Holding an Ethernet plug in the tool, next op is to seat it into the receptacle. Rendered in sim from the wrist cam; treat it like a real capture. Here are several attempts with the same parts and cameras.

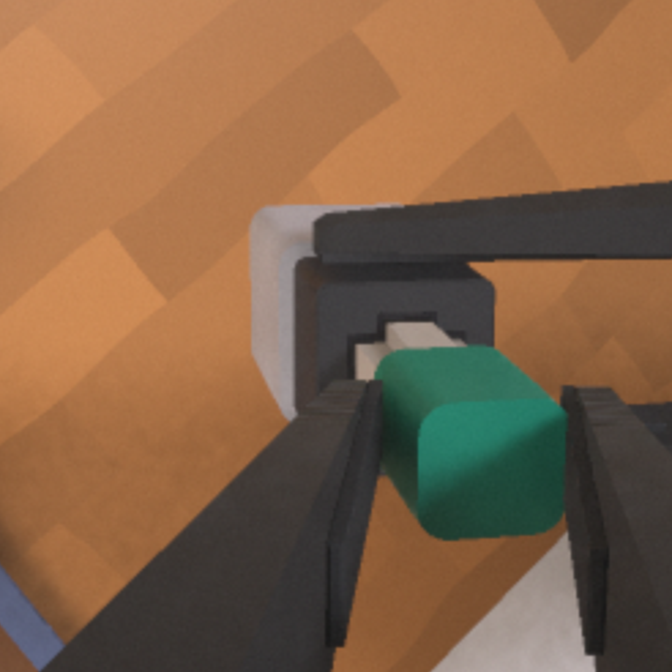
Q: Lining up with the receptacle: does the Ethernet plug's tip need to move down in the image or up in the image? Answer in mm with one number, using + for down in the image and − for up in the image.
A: 0
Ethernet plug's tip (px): x=408, y=370
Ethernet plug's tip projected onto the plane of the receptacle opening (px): x=406, y=368
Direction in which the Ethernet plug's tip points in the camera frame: [-0.24, -0.22, 0.94]
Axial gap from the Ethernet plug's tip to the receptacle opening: 1 mm

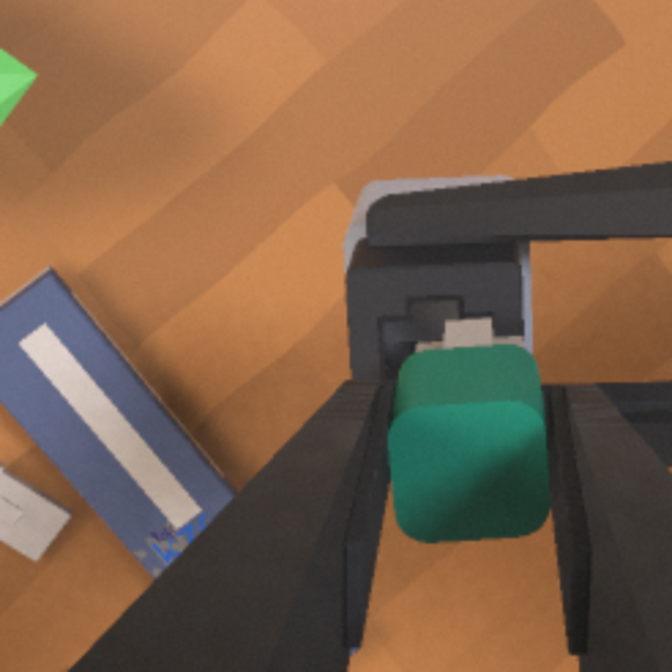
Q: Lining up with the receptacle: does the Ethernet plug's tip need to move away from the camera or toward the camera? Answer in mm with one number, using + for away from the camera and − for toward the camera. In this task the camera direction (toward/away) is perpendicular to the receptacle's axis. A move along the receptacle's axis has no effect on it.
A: 0
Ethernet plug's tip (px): x=472, y=367
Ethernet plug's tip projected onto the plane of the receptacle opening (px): x=472, y=348
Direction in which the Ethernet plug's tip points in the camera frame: [0.02, -0.24, 0.97]
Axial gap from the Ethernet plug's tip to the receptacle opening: 7 mm

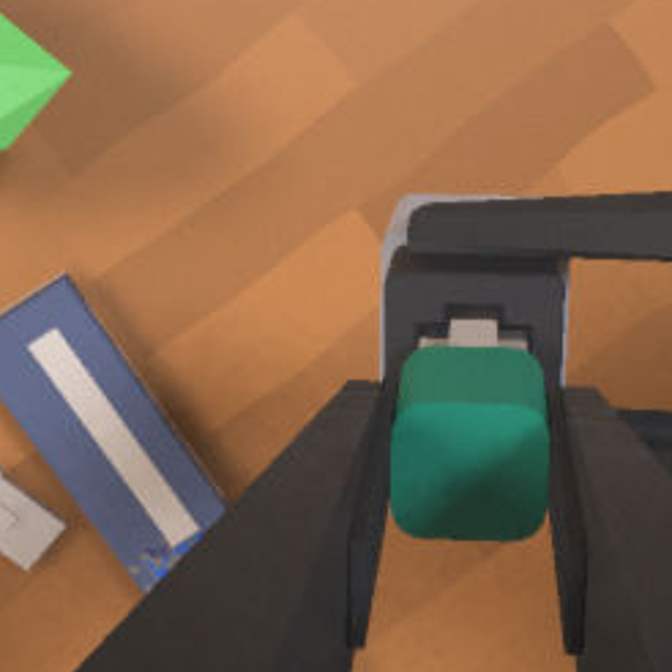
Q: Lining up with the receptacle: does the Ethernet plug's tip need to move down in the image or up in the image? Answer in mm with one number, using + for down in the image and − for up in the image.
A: 0
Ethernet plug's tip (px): x=472, y=367
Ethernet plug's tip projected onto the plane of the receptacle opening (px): x=472, y=359
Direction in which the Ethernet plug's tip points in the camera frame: [0.02, -0.24, 0.97]
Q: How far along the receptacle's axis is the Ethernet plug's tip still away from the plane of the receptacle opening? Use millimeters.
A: Unclear when looking along the axis: about 0 to 19 mm. A side view would settle it.

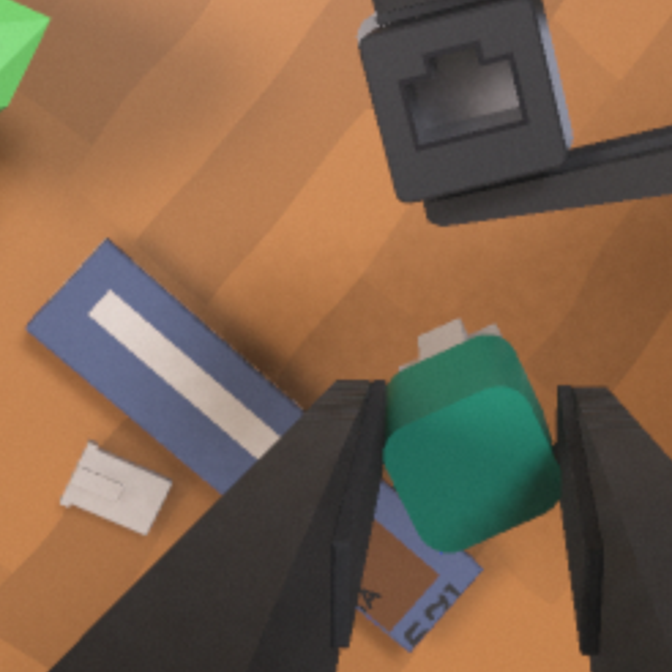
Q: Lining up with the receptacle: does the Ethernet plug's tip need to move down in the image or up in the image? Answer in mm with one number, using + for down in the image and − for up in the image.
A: -28
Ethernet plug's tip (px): x=459, y=370
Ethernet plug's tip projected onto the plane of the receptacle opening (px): x=461, y=347
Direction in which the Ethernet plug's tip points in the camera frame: [-0.03, -0.22, 0.97]
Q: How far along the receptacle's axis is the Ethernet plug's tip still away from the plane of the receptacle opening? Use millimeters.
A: Unclear when looking along the axis: about 6 to 25 mm. A side view would settle it.

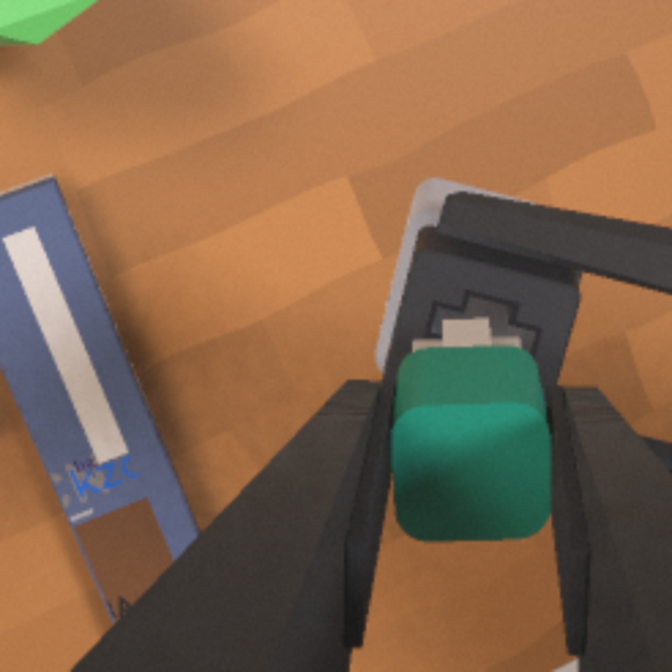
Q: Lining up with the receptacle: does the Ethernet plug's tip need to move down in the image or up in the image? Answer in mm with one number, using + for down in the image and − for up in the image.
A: +1
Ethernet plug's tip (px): x=467, y=367
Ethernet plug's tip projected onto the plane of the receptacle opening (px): x=467, y=341
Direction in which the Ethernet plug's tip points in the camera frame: [0.00, -0.24, 0.97]
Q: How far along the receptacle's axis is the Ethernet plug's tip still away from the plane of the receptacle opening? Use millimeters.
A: Unclear when looking along the axis: about 8 to 27 mm. A side view would settle it.

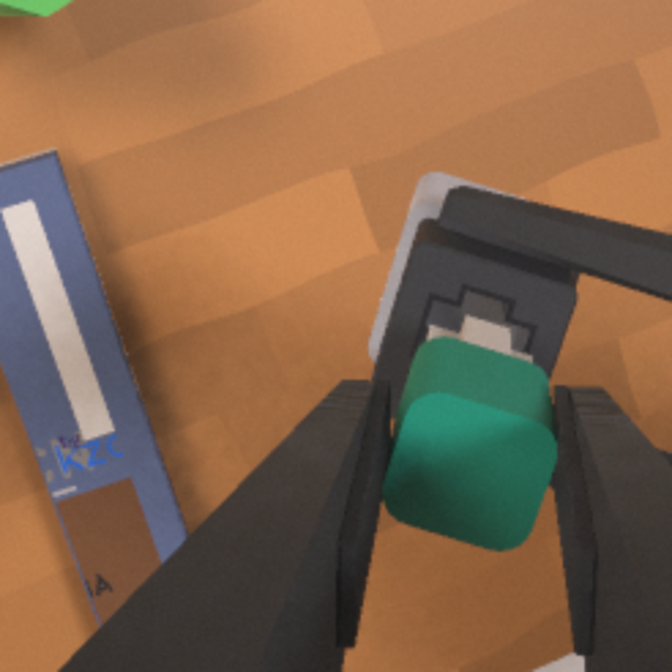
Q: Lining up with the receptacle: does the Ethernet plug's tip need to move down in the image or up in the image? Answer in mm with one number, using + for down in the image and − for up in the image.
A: 0
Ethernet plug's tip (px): x=472, y=367
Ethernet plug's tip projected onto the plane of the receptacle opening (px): x=473, y=341
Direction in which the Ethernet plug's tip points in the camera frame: [0.02, -0.24, 0.97]
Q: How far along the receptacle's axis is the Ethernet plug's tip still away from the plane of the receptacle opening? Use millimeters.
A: Unclear when looking along the axis: about 8 to 27 mm. A side view would settle it.

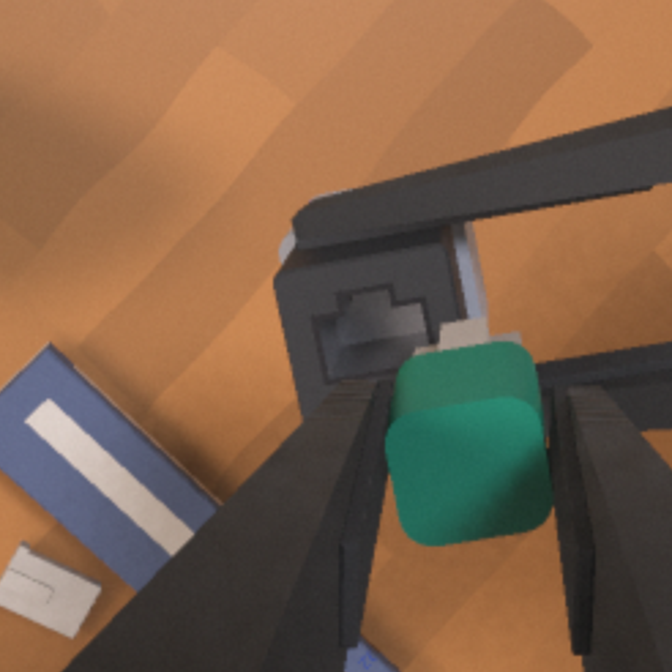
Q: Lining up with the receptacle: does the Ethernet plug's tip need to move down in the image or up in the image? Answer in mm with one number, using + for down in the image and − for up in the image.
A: -2
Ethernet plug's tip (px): x=472, y=367
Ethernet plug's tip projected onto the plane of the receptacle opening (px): x=472, y=355
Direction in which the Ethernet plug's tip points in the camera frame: [0.02, -0.24, 0.97]
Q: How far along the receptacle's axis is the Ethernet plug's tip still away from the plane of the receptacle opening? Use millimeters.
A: Unclear when looking along the axis: about 1 to 20 mm. A side view would settle it.

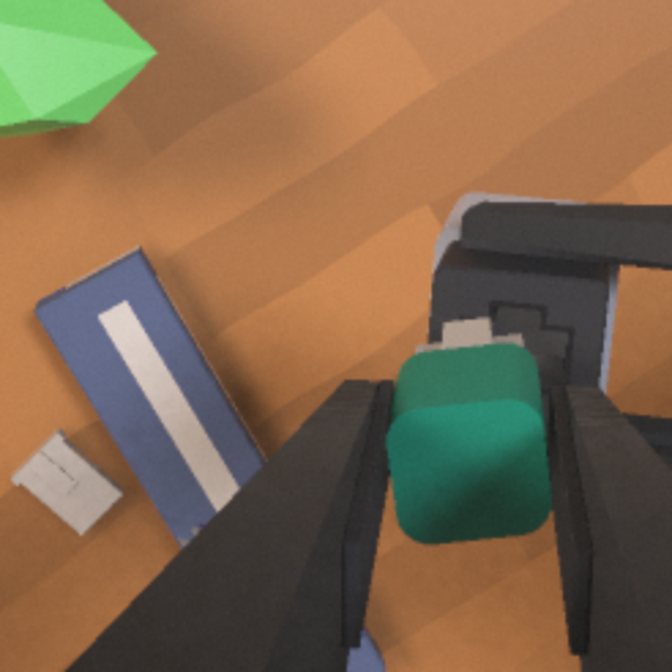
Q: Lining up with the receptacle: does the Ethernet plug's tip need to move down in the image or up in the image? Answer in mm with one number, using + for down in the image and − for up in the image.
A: +1
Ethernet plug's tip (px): x=472, y=367
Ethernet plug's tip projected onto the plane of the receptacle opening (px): x=477, y=350
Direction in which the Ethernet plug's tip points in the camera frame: [0.02, -0.24, 0.97]
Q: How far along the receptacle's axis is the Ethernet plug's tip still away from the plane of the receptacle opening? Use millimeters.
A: Unclear when looking along the axis: about 4 to 23 mm. A side view would settle it.
